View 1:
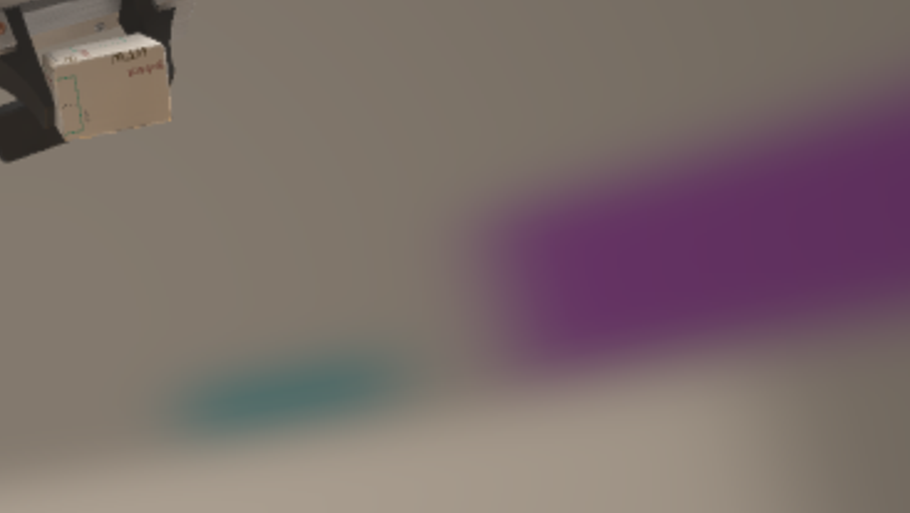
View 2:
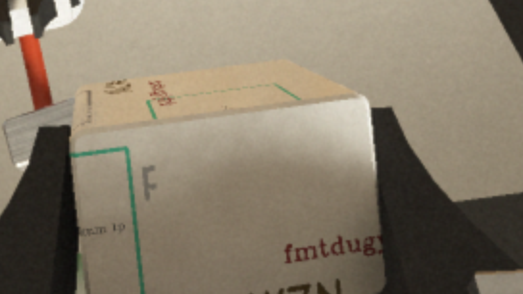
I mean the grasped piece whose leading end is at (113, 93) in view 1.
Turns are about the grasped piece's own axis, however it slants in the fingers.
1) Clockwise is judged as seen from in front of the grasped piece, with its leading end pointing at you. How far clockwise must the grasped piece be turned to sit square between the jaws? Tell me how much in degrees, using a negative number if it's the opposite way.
-3

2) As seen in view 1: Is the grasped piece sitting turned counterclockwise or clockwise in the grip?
clockwise

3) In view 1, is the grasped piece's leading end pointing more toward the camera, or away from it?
toward
